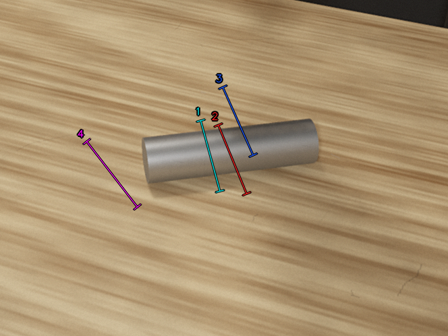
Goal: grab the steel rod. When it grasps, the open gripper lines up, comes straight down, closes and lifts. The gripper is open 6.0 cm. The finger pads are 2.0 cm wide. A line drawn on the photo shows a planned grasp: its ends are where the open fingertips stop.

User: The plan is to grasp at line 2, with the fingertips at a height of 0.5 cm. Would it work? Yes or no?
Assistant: Yes
